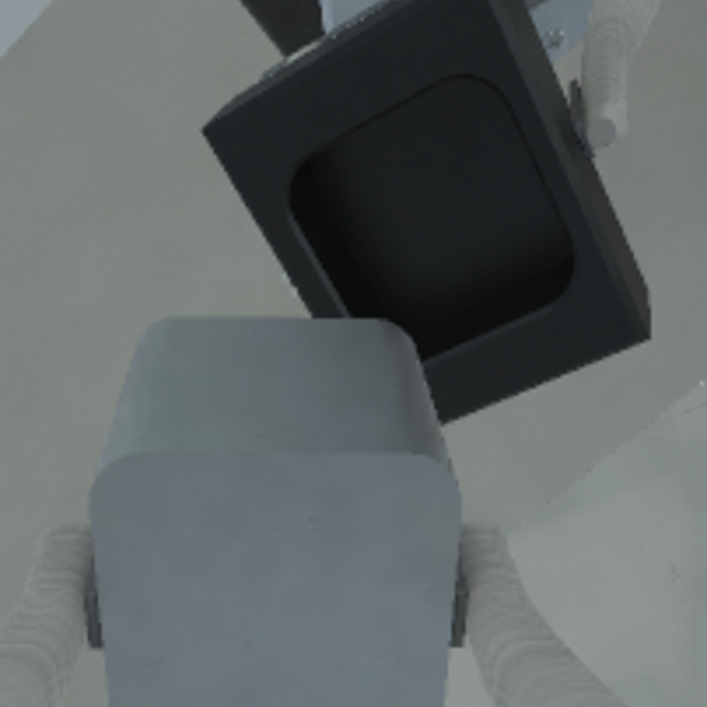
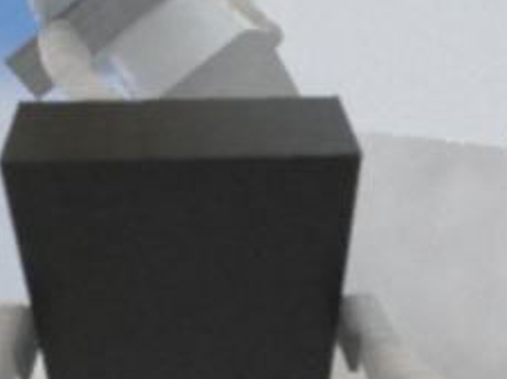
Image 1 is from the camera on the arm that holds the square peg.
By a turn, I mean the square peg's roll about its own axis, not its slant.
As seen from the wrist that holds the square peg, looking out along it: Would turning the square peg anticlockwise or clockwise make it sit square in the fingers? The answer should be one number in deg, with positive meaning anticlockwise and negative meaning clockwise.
0

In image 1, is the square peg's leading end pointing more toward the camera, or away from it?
away

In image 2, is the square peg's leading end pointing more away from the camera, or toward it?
toward
